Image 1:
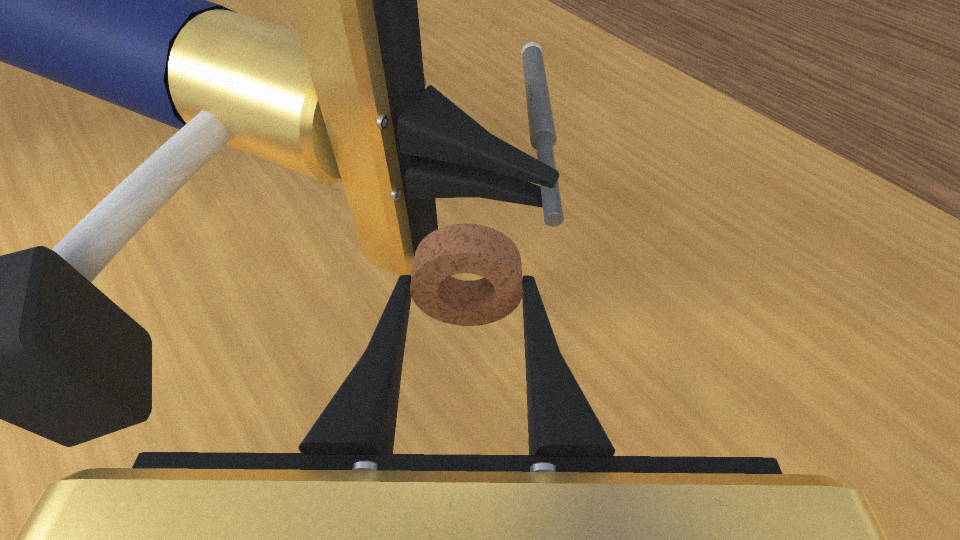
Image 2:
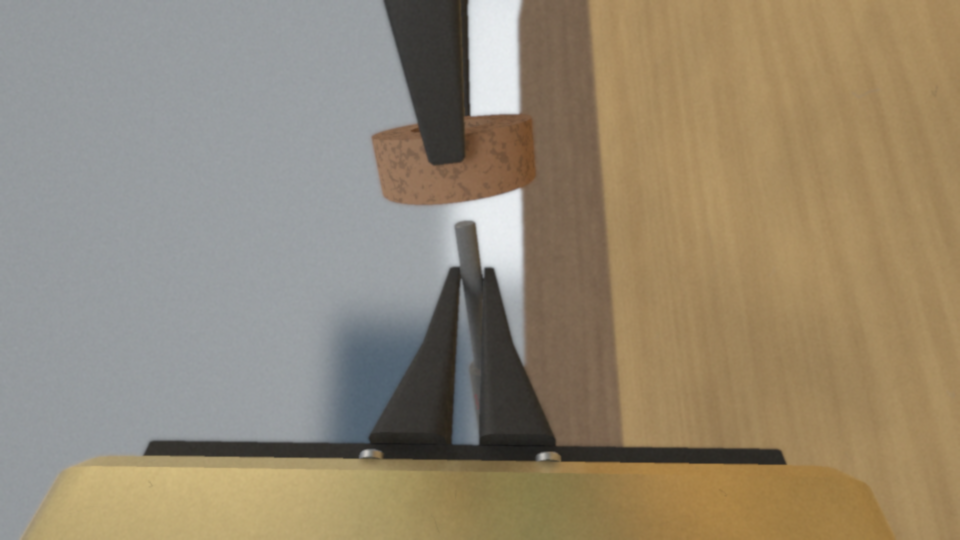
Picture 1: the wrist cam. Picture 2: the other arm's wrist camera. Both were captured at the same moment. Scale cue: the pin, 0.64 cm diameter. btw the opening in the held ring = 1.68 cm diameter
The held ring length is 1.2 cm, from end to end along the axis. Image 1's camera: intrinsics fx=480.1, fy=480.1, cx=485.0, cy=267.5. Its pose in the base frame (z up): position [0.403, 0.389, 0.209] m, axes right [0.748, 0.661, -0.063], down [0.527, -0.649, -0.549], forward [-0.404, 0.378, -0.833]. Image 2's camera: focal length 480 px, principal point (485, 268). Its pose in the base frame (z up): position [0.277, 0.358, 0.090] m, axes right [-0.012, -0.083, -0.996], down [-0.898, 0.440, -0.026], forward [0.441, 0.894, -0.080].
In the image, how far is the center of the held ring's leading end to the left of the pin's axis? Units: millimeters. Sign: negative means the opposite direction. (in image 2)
0
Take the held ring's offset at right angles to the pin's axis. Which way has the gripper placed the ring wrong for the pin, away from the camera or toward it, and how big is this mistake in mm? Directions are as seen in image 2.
Toward the camera, 28 mm.
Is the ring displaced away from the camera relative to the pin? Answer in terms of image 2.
No
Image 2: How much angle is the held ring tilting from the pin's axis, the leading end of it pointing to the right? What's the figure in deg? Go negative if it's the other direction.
0
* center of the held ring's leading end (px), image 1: (467, 262)
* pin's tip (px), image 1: (554, 220)
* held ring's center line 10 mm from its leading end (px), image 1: (466, 287)
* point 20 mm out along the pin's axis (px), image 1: (559, 264)
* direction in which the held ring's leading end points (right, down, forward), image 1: [0.01, -0.73, 0.68]
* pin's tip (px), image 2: (464, 222)
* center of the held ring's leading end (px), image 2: (459, 183)
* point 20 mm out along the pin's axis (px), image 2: (454, 150)
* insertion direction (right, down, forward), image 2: [0.11, 0.92, 0.39]
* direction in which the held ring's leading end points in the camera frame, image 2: [0.11, 0.92, 0.39]
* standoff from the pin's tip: 17 mm
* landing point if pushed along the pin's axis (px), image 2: (469, 258)
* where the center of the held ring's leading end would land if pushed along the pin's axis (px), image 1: (469, 224)
